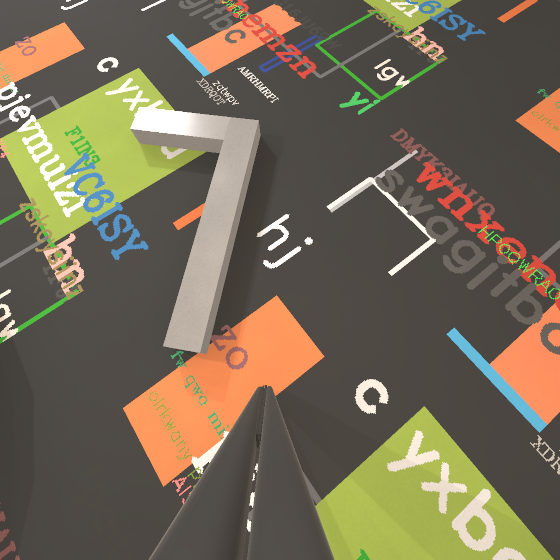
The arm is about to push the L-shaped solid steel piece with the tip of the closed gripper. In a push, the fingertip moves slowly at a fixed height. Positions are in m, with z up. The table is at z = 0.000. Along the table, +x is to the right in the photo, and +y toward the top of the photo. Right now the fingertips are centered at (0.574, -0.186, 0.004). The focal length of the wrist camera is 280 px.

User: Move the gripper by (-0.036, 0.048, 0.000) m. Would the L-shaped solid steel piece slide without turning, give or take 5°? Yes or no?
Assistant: No

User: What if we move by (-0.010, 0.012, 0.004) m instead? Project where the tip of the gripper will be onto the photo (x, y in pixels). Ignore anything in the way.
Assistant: (239, 358)

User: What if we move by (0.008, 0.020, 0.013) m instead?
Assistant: (284, 336)
